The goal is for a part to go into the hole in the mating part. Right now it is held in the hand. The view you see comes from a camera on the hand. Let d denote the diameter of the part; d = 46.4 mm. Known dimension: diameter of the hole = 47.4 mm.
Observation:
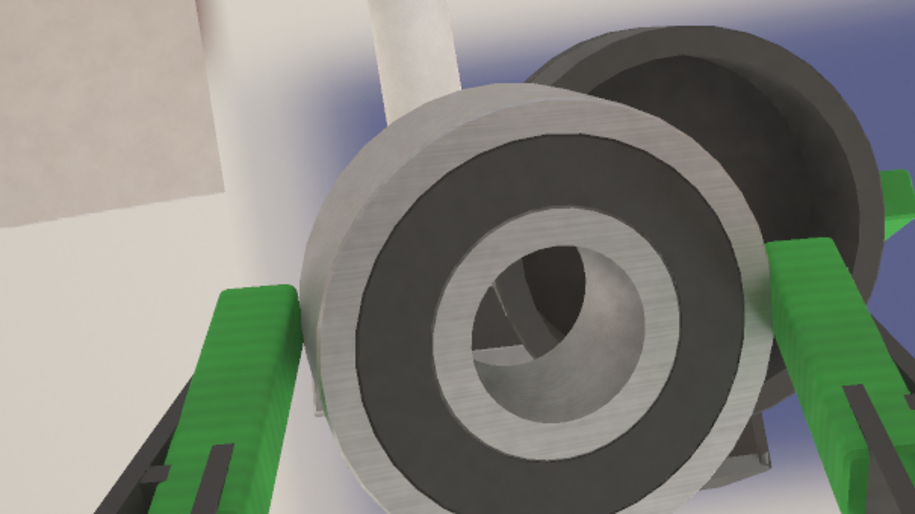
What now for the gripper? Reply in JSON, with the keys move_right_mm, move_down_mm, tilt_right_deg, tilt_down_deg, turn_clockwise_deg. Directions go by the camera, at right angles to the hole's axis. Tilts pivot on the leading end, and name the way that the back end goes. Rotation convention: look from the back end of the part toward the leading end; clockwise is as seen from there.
{"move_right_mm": 27.4, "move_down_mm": -2.3, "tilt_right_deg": -8, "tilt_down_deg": -2, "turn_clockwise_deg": 0}
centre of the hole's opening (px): [694, 229]
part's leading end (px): [511, 289]
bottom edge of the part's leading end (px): [509, 488]
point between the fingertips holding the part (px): [532, 289]
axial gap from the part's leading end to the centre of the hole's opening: 23 mm
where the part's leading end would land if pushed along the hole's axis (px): [491, 252]
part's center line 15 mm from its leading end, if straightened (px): [527, 319]
